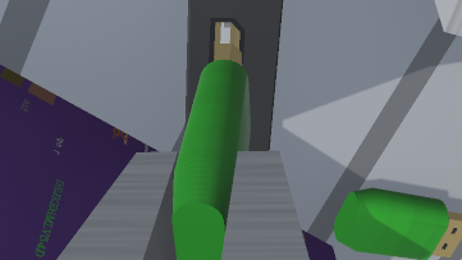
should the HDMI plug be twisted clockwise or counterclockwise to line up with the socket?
clockwise

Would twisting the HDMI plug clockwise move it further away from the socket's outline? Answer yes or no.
No

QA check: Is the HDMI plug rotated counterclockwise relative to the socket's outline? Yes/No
Yes

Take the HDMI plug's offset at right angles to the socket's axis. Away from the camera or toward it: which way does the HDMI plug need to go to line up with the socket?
toward

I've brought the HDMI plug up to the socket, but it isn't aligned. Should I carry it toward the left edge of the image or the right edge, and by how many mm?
The left edge, 1 mm

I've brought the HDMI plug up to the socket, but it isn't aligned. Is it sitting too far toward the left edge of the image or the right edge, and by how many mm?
The right edge, 1 mm

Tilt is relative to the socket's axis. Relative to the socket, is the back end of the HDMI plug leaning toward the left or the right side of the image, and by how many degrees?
Toward the left side, 11 degrees

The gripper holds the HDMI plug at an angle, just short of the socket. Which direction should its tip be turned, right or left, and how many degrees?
Left, 11 degrees

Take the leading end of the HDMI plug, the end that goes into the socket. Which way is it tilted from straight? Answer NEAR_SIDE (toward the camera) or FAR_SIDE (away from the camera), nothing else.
FAR_SIDE

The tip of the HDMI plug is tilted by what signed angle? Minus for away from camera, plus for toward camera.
-2°

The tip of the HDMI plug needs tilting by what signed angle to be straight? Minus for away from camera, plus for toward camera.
+2°
